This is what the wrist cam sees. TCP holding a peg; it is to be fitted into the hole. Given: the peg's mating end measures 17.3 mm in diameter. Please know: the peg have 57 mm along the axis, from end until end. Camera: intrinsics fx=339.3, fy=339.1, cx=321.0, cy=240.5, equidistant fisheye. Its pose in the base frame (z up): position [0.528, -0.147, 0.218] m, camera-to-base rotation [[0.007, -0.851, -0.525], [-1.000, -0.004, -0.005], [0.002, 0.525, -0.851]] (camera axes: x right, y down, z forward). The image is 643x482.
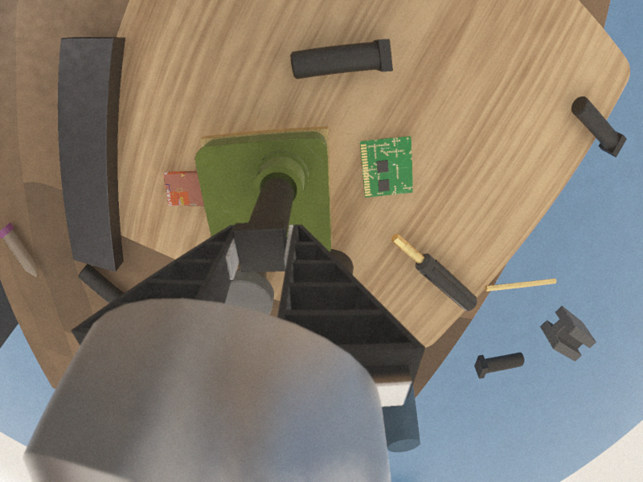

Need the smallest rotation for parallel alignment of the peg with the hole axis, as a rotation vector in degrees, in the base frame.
[0, 0, 0]

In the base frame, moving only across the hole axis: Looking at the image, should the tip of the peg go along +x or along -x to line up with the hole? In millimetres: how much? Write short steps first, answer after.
Move right ≈ -0.2 mm, along [-0.30, -0.95, 0.00]
Move farther from the camera ≈ 1.5 mm, along [-0.95, 0.30, 0.00]
x: -0.2 × -0.3 + 1.5 × -0.95 = -1.4 mm
Answer: -x, 1.4 mm

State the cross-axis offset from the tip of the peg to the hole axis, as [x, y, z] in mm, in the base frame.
[-1.4, 0.6, 0.0]

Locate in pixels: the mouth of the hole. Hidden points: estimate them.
[278, 190]

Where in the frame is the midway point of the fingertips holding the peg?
[266, 235]

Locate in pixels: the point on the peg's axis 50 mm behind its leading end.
[263, 242]

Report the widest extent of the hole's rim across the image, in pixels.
38 px

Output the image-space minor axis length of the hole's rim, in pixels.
35 px

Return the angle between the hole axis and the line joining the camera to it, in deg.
24 degrees

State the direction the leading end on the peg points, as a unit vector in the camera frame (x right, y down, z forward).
[0.00, -0.52, 0.85]

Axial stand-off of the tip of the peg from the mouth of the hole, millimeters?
6.1 mm

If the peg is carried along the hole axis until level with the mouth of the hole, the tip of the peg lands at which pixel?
[279, 187]
